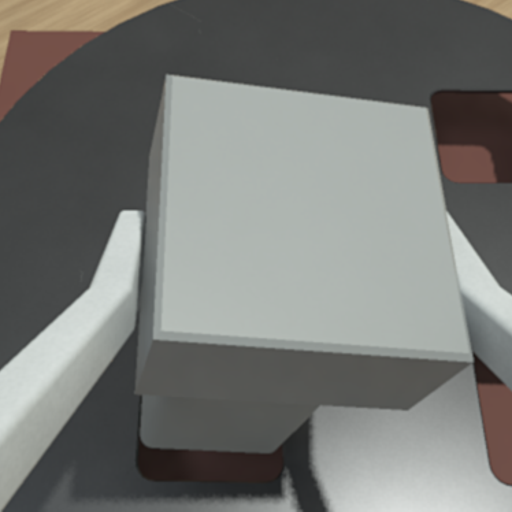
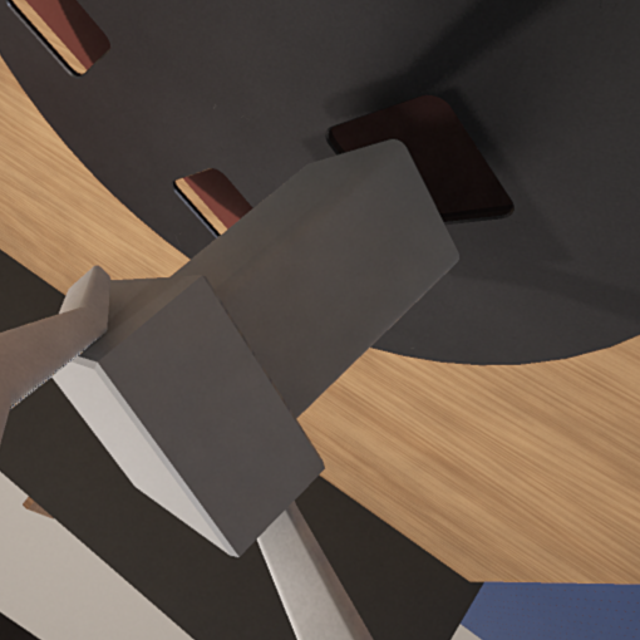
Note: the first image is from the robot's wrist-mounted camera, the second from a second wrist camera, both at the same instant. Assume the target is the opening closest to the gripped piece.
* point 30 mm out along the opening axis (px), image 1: [209, 370]
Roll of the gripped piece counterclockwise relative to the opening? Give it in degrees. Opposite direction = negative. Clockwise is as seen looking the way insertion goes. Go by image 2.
1
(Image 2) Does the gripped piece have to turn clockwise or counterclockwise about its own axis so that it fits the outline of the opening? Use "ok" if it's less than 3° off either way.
ok
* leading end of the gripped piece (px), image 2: [376, 211]
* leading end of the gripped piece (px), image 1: [211, 380]
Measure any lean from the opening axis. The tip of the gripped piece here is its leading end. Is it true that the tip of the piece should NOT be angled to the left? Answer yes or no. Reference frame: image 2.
no
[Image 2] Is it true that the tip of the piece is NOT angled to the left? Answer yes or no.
yes
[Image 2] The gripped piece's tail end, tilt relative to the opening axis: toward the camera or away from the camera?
toward
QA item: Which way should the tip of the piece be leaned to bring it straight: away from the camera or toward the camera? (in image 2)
The tip should be leaned 6° toward the camera.
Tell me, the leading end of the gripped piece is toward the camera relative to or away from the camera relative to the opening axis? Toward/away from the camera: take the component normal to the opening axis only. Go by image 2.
away
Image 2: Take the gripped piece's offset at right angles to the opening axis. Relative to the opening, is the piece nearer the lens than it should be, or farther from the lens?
Farther
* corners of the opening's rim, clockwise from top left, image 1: [145, 338], [280, 340], [283, 481], [136, 478]
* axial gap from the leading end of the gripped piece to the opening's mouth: 14.6 mm
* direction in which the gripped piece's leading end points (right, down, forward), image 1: [-0.19, 0.53, 0.83]
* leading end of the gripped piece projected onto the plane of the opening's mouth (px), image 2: [405, 172]
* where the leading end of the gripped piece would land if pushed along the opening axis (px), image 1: [211, 397]
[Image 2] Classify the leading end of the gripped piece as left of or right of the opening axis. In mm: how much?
left, 1.3 mm
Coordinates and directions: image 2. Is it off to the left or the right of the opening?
left
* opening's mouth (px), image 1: [211, 406]
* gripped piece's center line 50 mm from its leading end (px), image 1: [254, 304]
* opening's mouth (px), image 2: [413, 170]
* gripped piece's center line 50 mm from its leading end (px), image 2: [245, 327]
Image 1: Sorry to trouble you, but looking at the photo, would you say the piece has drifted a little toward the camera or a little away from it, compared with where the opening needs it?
away
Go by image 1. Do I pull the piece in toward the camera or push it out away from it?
Pull it in toward the camera, 2.4 mm.
